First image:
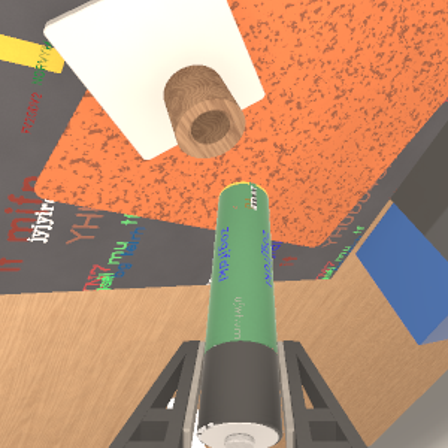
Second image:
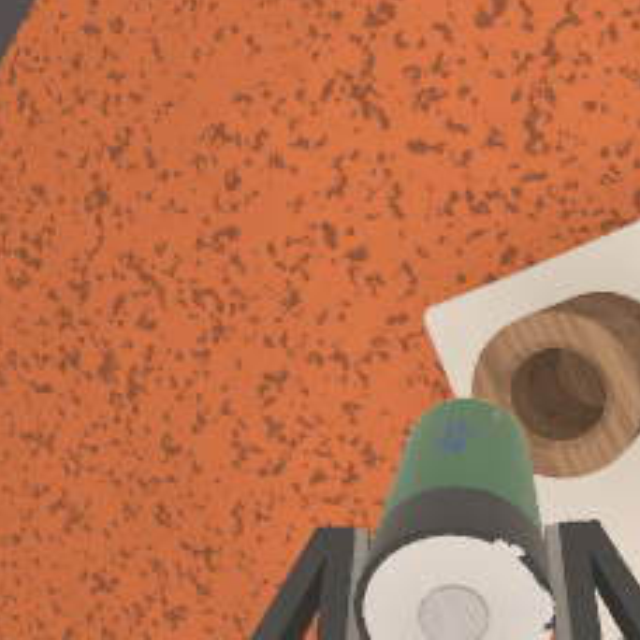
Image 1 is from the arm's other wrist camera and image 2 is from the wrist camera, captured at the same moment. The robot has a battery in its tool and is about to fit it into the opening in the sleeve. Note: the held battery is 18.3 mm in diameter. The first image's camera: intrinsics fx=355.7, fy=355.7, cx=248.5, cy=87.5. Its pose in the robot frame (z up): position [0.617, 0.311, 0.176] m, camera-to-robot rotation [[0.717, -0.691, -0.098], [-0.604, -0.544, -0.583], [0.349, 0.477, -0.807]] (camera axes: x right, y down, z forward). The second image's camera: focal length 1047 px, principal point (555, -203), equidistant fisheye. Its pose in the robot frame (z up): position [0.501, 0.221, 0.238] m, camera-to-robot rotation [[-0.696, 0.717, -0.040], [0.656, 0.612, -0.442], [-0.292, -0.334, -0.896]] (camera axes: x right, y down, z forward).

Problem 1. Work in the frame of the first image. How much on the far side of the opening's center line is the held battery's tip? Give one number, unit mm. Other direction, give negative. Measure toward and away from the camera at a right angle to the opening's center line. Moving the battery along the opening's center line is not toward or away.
-0.1

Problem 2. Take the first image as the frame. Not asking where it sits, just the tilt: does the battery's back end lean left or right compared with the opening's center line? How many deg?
20° left

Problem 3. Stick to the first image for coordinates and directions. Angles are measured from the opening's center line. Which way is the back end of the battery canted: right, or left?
It's canted left.
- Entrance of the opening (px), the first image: (211, 129)
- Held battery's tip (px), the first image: (243, 198)
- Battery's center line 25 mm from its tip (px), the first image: (242, 262)
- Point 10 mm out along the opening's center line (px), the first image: (217, 142)
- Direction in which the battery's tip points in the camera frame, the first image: [0.00, -0.51, 0.86]
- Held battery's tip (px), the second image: (468, 453)
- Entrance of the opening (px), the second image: (555, 396)
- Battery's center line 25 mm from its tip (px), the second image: (464, 498)
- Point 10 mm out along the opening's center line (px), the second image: (538, 407)
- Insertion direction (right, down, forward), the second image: [0.29, 0.33, 0.90]
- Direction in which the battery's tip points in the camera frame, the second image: [-0.06, 0.37, 0.93]
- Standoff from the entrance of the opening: 44.5 mm
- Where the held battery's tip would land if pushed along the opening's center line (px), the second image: (555, 396)
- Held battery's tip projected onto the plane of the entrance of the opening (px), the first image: (211, 129)
